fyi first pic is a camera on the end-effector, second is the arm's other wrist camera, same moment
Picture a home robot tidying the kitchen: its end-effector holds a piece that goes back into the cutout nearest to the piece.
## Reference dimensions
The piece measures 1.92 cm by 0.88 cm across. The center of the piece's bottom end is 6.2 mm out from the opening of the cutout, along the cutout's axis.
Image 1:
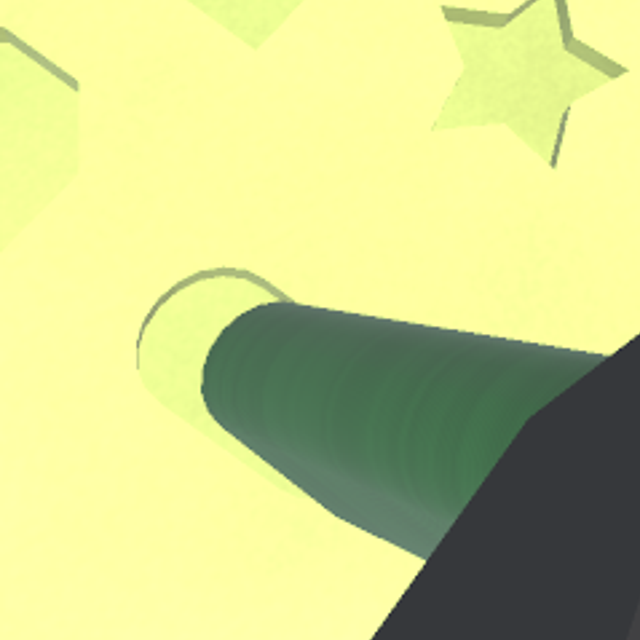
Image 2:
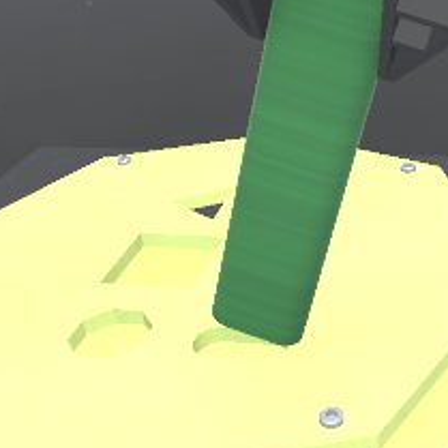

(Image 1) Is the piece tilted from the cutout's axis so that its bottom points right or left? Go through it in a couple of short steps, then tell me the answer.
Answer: Bottom at (325,413)
20 mm back along its center line: (426,447)
If it were straight, that would be at (348,380)
The difference has a component of 91.5 px right
At about 17.23 px/mm, that's 91.5 / 17.23 = 5.3 mm
Its rear end leans asin(5.3 / 20) = 15° that way, so its bottom points left
Answer: left
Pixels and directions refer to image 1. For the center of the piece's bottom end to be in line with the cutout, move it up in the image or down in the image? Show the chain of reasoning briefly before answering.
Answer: Bottom at (325,413), cutout at (271,381)
Gap along the axis ≈ 6.2 mm
Pushed straight in, it lands at (319,421)
Its miss has a component of 39.1 px down in the image
Scale that way ≈ 15.03 px/mm
Offset = 39.1 / 15.03 = 2.6 mm
Answer: up
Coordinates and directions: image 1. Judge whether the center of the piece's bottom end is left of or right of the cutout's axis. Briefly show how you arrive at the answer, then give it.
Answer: Bottom at (325,413), cutout at (271,381)
Gap along the axis ≈ 6.2 mm
Pushed straight in, it lands at (319,421)
Its miss has a component of 55.8 px right
Scale that way ≈ 14.41 px/mm
Offset = 55.8 / 14.41 = 3.9 mm
Answer: right
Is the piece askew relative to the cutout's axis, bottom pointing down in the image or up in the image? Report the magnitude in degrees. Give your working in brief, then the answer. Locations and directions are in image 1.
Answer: Bottom at (325,413)
20 mm back along its center line: (426,447)
If it were straight, that would be at (348,380)
The difference has a component of 62.4 px down in the image
At about 18.33 px/mm, that's 62.4 / 18.33 = 3.4 mm
Its rear end leans asin(3.4 / 20) = 10° that way, so its bottom points up in the image
Answer: 10° up
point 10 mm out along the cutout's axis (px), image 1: (277,364)
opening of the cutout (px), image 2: (240,343)
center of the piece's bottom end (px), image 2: (257,321)
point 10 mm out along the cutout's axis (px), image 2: (233,303)
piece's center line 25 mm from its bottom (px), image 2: (281,222)
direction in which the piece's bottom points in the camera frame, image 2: [-0.23, 0.80, 0.55]
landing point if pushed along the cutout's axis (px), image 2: (261,346)
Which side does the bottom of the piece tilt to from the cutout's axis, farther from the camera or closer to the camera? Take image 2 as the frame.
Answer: farther
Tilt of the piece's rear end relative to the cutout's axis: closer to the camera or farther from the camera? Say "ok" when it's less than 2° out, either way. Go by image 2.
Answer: closer
